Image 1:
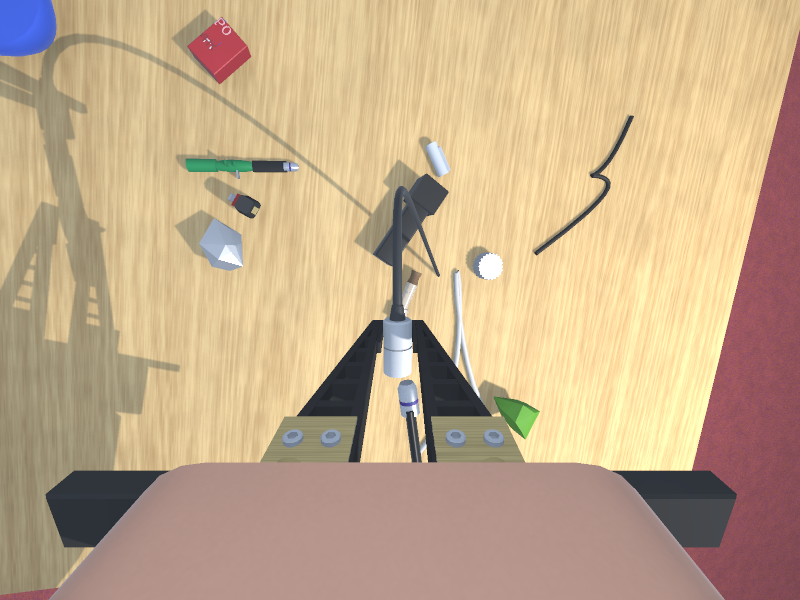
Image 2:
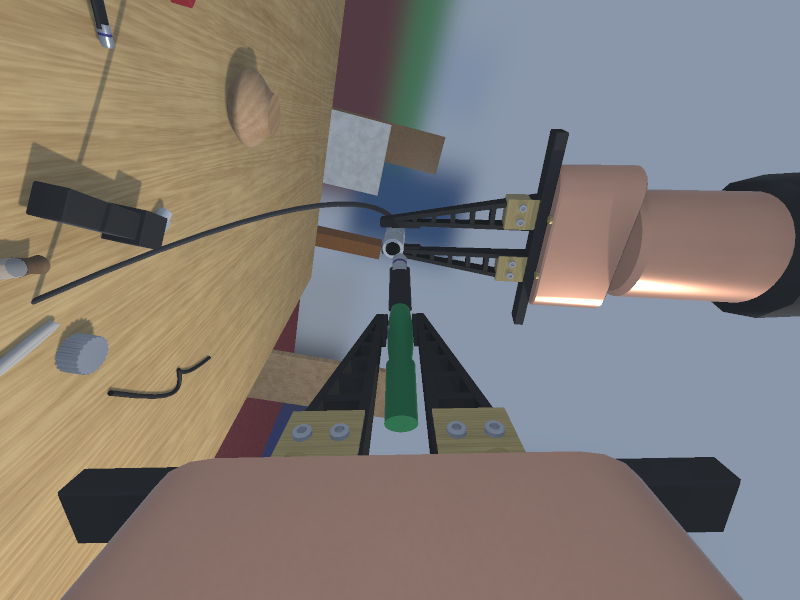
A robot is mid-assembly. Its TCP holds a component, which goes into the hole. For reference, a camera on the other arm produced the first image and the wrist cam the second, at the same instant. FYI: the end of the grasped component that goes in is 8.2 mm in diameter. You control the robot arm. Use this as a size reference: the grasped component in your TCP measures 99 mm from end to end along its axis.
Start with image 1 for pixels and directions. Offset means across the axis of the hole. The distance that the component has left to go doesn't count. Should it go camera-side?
No.
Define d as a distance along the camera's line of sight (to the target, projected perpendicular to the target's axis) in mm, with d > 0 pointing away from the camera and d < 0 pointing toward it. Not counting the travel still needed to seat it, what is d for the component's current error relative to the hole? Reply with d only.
-4.0
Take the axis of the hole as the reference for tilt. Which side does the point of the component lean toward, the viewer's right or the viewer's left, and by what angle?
The viewer's left, 7.2°
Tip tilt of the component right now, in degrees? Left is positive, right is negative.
+7.2°
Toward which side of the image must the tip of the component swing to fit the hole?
Right
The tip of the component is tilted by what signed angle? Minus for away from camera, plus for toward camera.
-3.5°
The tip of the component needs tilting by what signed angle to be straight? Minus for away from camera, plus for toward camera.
+3.5°
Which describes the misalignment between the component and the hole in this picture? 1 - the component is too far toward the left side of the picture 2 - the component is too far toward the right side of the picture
2
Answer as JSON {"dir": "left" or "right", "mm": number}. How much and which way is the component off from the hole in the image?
{"dir": "right", "mm": 3.8}
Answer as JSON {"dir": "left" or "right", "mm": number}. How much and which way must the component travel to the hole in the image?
{"dir": "left", "mm": 3.8}
